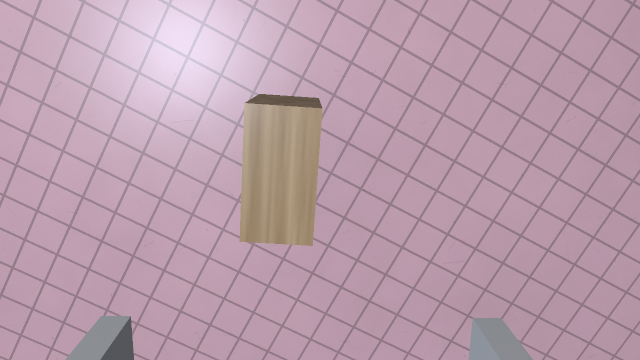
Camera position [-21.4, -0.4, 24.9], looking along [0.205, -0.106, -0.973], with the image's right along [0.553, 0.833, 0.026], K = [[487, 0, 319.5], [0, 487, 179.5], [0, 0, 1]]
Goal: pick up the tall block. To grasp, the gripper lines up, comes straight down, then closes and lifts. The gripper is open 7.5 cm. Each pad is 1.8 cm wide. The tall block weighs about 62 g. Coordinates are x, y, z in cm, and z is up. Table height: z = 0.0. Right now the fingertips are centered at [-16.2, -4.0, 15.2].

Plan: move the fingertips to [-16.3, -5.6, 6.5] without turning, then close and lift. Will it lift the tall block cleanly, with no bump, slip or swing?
No.

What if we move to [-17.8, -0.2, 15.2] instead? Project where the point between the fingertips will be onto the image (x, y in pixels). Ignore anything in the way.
[413, 206]

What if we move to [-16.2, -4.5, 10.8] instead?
[292, 280]

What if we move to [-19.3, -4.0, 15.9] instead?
[215, 259]

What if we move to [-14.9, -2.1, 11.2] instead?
[378, 277]
